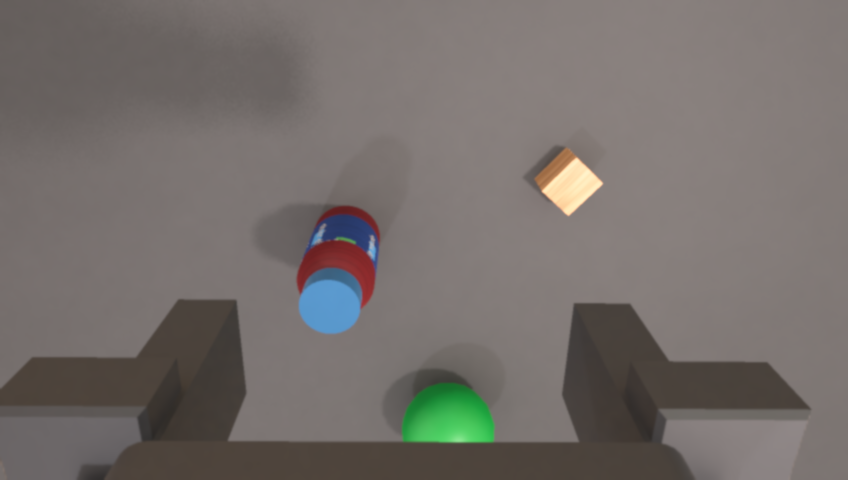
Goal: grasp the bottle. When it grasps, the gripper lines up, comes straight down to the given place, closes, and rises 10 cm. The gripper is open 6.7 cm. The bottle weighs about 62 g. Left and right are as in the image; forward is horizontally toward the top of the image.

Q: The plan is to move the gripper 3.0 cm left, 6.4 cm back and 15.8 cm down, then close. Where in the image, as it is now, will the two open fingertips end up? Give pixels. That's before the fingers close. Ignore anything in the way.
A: (277, 281) and (416, 283)

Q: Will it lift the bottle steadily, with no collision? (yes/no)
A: yes
